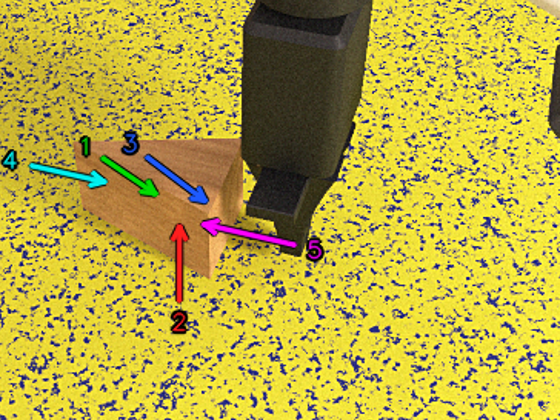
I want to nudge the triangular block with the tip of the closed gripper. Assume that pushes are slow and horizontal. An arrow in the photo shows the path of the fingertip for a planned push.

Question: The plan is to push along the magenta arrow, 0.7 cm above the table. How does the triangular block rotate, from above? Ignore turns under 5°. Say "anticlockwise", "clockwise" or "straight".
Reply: straight
